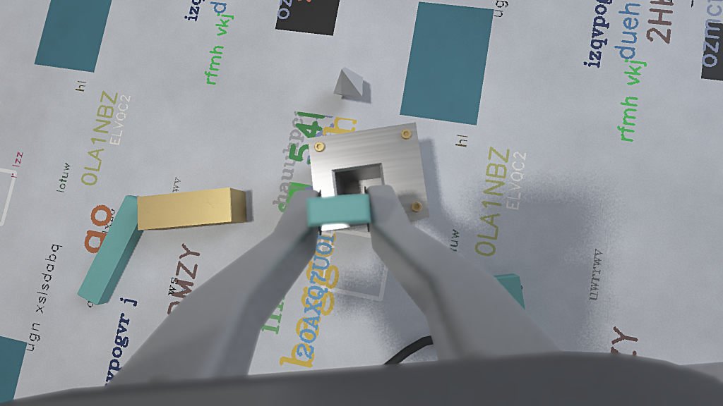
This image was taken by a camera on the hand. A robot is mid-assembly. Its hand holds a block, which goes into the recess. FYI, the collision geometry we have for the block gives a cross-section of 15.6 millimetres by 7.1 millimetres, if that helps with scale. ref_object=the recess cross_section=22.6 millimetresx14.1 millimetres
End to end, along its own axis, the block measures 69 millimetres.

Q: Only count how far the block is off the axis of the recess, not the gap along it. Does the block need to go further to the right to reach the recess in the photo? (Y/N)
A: Y

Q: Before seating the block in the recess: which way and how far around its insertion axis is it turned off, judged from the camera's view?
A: clockwise 3.5°

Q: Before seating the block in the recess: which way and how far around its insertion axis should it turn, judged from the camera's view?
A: counterclockwise 3.5°

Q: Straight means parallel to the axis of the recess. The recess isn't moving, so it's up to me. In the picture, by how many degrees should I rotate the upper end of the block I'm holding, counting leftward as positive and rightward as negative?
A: 5.7°

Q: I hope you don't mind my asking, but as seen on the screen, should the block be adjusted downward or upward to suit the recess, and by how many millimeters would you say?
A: Upward, 9.6 mm

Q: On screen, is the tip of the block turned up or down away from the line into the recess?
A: up
